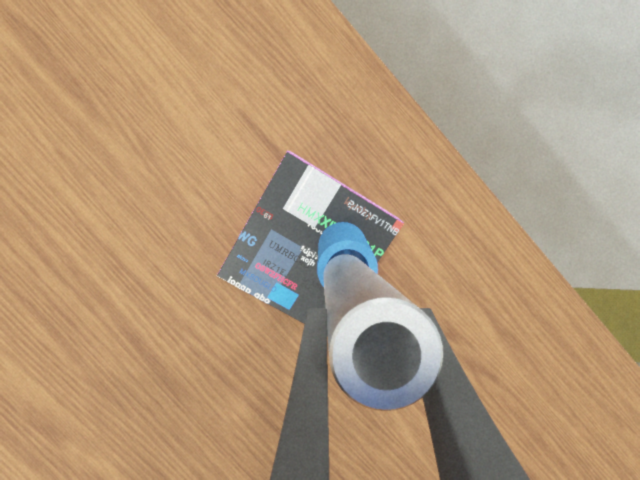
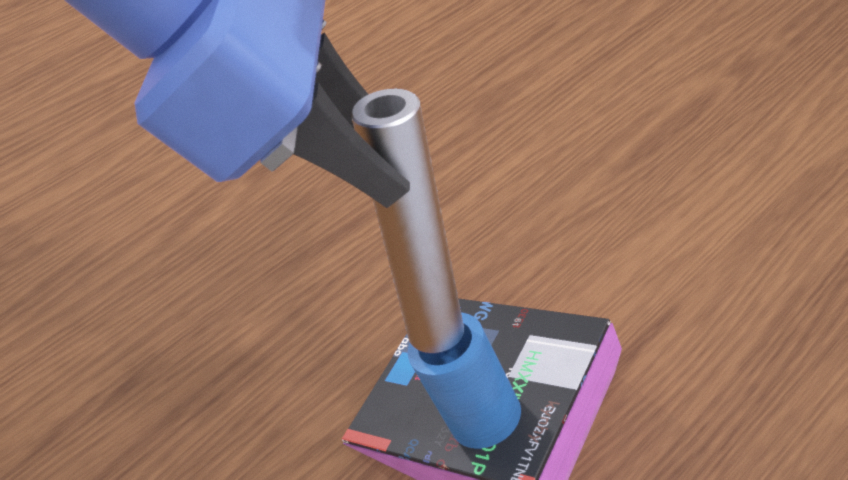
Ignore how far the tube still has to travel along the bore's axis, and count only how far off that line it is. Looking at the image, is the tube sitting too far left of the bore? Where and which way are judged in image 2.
Yes

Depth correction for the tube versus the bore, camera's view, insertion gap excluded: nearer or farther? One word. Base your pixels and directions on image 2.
nearer

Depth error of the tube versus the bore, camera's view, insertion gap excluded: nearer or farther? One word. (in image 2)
farther

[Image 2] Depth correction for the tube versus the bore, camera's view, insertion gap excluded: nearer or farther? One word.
nearer

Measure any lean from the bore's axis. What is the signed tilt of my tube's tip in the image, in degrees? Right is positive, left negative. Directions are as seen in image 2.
-11°

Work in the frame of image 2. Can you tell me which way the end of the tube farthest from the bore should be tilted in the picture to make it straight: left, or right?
Left

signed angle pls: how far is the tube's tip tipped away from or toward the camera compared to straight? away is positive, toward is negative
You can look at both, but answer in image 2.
+4°

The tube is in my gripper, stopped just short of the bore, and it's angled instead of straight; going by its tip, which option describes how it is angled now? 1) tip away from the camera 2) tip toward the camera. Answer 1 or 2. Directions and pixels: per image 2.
1

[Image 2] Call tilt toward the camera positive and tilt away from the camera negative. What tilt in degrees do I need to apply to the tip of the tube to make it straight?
+4°
